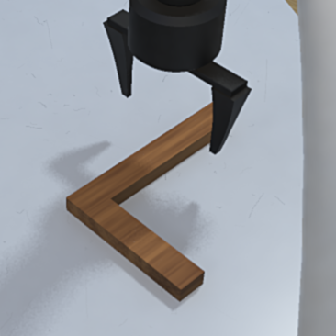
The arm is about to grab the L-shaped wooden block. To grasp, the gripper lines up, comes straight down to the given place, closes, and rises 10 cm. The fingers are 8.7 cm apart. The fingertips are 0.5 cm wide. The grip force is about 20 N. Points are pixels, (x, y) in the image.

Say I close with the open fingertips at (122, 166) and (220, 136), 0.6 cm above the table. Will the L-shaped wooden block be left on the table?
Yes.
